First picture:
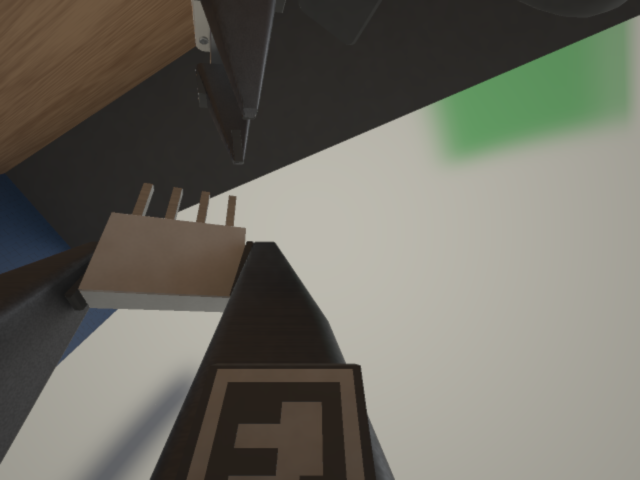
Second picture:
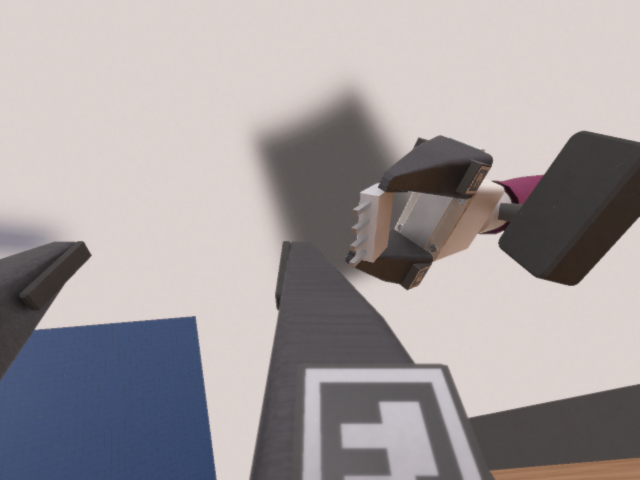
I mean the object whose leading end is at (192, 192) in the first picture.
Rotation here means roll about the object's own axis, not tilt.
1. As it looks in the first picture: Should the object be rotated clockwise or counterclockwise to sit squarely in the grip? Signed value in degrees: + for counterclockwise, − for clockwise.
+17

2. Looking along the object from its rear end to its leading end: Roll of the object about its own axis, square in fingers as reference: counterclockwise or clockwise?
Clockwise
